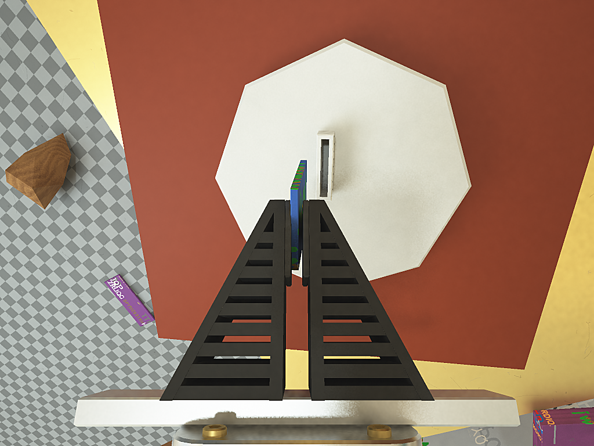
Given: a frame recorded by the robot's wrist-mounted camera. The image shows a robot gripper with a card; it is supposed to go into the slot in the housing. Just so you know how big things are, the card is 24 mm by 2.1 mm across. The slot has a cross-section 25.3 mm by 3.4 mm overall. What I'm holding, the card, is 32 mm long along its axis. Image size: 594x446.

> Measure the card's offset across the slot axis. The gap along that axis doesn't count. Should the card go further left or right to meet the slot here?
right

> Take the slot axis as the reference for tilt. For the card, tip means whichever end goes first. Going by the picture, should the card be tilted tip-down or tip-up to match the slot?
tip-down

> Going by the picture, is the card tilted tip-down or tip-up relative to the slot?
tip-up

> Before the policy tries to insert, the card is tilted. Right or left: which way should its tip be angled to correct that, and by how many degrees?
Right, 2 degrees

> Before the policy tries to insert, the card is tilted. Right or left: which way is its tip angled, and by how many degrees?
Left, 2 degrees

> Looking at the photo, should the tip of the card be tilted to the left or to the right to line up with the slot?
To the right.

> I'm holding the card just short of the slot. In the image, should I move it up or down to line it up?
up
